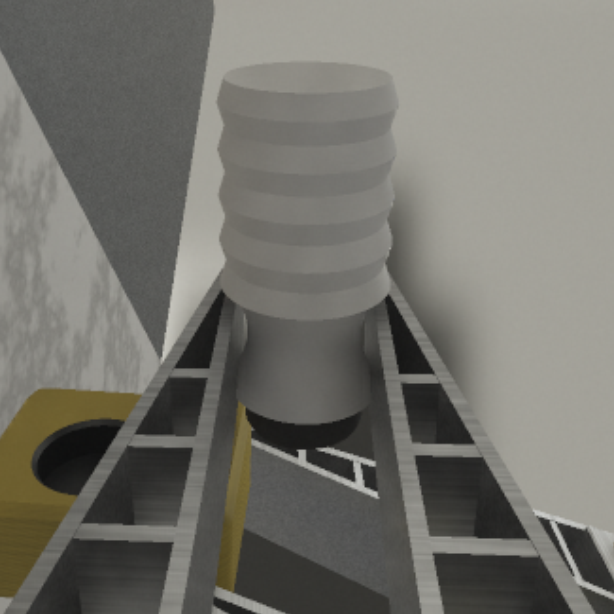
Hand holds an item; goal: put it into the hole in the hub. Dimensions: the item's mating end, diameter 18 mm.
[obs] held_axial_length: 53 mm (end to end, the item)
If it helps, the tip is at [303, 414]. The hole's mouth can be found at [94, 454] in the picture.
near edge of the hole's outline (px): [87, 492]
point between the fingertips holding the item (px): [304, 312]
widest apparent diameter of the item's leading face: 110 px
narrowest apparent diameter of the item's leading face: 66 px
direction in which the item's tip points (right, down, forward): [0.00, 0.96, 0.29]
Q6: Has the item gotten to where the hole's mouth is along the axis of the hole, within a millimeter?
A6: no
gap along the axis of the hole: 10 mm
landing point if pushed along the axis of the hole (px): [301, 468]
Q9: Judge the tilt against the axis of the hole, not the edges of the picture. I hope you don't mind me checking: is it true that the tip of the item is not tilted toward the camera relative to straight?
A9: Yes
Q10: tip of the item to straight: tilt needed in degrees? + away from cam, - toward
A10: -1.6°
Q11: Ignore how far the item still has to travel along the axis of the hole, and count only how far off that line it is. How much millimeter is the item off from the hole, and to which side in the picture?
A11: 33 mm to the right
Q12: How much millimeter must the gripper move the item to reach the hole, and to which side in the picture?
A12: 33 mm to the left
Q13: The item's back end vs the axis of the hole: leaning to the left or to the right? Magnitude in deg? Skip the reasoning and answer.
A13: left, 1.3°
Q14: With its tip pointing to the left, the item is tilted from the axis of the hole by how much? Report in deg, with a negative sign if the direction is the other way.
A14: -1.3
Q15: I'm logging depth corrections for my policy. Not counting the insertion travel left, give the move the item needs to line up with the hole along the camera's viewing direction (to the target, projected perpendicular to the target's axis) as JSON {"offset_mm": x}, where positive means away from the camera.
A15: {"offset_mm": 6}
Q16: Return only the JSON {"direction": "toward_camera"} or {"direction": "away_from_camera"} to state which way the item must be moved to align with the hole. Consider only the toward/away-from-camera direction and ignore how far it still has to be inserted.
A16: {"direction": "away_from_camera"}
